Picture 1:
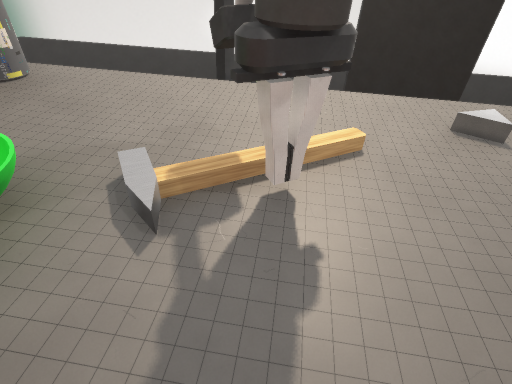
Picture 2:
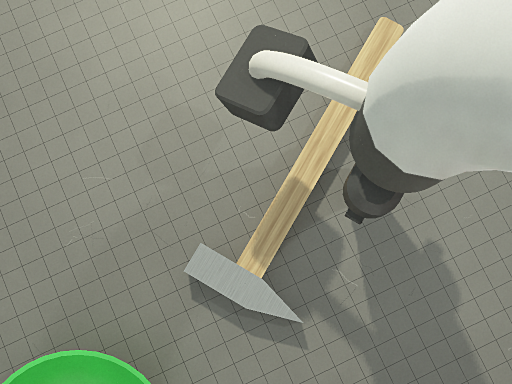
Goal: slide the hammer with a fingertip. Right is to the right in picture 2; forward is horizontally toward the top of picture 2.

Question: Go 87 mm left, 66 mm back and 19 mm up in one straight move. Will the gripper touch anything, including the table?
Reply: No.
